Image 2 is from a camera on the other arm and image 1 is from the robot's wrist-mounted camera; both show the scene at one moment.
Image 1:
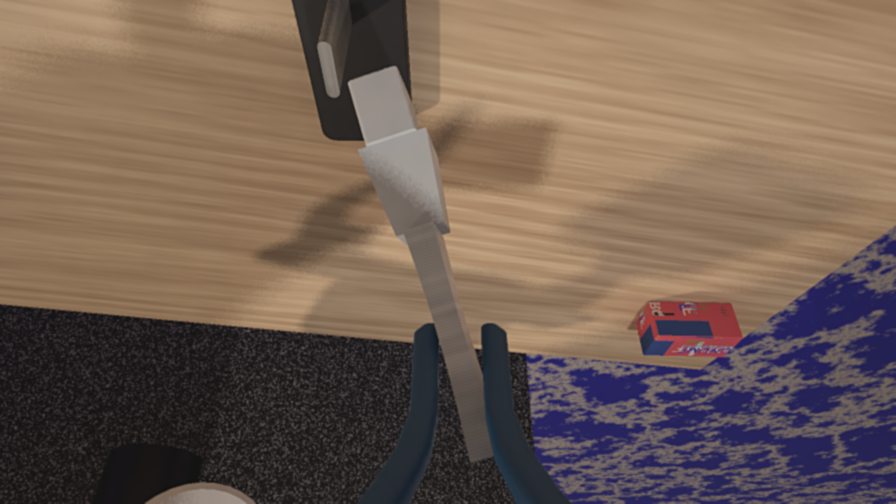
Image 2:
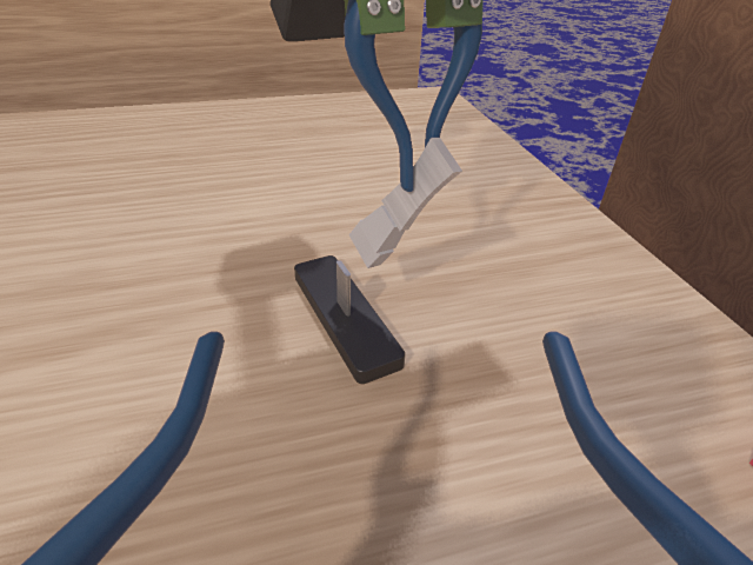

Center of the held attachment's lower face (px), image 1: (383, 95)
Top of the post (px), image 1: (328, 70)
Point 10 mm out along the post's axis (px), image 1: (322, 101)
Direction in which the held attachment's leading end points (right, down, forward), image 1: [-0.29, -0.95, 0.16]
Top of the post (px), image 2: (343, 268)
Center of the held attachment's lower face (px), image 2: (364, 249)
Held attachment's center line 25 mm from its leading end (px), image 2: (389, 221)
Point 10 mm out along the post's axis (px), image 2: (343, 252)
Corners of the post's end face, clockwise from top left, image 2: (335, 261), (340, 260), (351, 274), (346, 276)
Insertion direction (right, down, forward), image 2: [-0.03, 0.79, 0.61]
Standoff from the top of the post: 7.8 mm
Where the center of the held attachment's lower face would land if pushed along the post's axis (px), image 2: (364, 262)
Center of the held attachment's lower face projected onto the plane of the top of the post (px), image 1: (385, 71)
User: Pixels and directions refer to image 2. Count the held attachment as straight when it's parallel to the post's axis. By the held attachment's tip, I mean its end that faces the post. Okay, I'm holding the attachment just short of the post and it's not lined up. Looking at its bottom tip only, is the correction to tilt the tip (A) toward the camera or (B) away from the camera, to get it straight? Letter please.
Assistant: A
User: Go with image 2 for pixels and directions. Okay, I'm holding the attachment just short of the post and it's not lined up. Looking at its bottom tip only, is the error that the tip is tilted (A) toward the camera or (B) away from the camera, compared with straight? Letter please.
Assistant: B
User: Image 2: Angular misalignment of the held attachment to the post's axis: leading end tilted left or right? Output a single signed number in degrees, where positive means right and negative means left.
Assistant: -26
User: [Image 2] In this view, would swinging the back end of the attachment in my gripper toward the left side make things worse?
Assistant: No
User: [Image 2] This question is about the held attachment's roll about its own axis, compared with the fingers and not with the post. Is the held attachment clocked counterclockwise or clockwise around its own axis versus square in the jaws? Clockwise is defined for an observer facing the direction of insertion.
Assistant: Counterclockwise
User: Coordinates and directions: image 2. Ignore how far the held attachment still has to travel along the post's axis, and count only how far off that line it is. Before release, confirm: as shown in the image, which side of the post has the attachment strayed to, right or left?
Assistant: Right
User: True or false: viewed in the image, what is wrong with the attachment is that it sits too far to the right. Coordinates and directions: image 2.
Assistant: True
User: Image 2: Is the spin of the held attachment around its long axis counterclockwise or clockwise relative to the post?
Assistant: Counterclockwise
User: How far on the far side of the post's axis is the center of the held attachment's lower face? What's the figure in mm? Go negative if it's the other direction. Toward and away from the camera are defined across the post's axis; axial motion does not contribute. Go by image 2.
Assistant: 5.0
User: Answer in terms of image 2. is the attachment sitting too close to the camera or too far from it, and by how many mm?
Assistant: too far from the camera, 5.0 mm
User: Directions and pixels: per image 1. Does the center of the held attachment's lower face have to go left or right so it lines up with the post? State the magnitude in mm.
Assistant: 11.5 mm left
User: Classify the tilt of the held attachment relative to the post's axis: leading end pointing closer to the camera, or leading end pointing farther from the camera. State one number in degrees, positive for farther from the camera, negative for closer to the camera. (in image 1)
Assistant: -22
